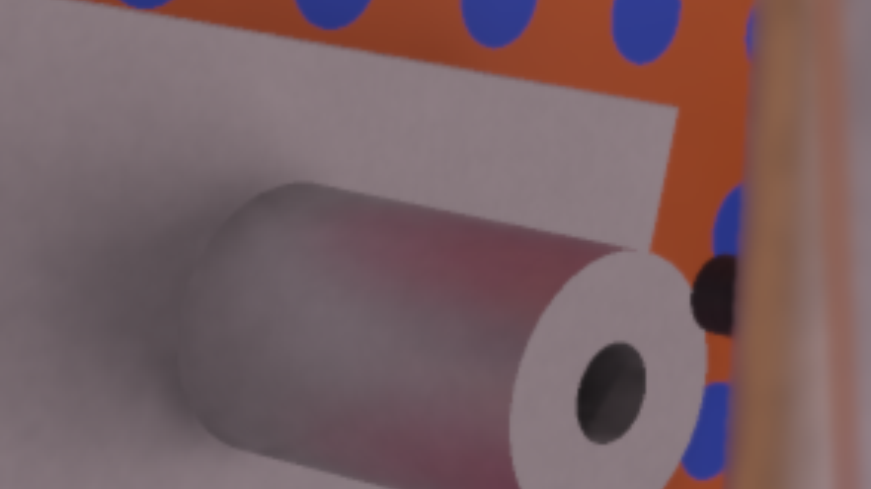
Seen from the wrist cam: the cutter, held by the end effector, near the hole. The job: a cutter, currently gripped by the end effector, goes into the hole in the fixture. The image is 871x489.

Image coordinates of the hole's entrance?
(611, 393)

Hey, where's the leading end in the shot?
(715, 292)

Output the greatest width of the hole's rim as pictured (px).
105

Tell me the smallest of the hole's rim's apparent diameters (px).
66

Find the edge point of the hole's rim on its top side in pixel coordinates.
(624, 342)

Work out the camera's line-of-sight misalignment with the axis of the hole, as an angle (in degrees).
50.7

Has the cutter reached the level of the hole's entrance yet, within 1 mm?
No

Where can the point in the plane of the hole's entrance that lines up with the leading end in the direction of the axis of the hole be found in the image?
(530, 253)

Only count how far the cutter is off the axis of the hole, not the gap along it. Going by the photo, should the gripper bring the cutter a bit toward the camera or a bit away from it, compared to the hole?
A bit away from the camera, 8.8 mm.

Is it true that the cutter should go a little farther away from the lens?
Yes

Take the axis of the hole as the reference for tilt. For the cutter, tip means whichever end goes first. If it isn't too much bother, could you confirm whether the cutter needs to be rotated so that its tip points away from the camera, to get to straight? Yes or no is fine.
No

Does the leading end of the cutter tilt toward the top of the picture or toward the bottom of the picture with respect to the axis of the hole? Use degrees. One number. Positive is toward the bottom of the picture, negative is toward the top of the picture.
0.2

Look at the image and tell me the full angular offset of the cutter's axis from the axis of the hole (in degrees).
8.3
